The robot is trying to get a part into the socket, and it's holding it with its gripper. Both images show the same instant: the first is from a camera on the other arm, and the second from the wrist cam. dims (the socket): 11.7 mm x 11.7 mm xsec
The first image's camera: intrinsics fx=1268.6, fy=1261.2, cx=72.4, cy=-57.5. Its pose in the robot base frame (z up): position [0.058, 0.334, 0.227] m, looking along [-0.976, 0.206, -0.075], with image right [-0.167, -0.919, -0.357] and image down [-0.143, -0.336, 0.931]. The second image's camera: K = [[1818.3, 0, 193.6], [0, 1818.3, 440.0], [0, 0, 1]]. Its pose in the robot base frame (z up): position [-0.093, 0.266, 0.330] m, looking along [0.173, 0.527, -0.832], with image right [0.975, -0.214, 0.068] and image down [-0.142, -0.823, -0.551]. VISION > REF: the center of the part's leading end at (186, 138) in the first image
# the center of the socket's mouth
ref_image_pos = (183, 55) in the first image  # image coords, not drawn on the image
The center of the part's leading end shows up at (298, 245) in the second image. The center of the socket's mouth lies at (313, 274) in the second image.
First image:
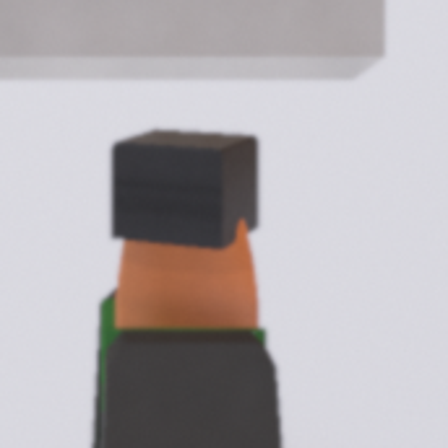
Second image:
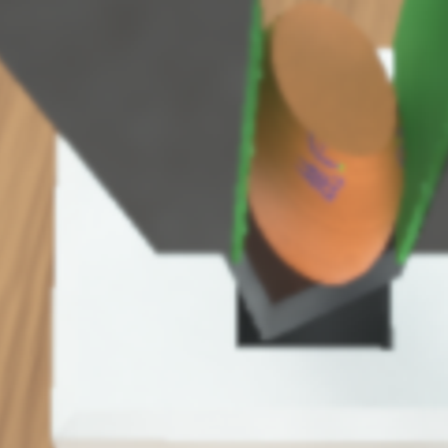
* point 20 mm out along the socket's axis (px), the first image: (183, 272)
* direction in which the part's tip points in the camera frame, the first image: [0.00, -1.00, 0.02]
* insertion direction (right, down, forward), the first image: [0.00, -1.00, 0.01]
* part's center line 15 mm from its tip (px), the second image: (315, 168)
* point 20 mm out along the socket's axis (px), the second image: (334, 177)
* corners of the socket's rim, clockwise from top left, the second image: (234, 199), (389, 199), (393, 350), (234, 349)
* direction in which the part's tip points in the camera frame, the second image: [-0.01, 0.22, 0.98]
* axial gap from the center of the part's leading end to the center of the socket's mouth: 7.8 mm
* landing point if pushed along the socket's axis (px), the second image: (292, 279)
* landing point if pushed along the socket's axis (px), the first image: (186, 54)

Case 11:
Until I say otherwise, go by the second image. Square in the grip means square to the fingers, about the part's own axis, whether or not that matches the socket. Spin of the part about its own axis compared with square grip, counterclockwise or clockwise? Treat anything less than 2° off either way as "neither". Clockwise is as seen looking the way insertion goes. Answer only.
counterclockwise

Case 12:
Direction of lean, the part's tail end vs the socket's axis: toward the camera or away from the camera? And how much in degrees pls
0°

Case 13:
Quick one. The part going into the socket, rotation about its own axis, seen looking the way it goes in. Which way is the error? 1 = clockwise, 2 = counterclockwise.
2

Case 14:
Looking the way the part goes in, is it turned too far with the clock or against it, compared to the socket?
Against it

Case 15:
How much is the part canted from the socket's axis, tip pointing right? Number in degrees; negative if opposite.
0

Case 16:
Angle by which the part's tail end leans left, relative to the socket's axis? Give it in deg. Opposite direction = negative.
0

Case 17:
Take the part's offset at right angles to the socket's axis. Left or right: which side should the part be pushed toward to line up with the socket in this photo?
right

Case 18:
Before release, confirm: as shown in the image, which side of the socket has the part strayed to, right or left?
Left

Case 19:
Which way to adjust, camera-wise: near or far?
Far.

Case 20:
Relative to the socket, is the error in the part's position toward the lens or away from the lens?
Toward the lens
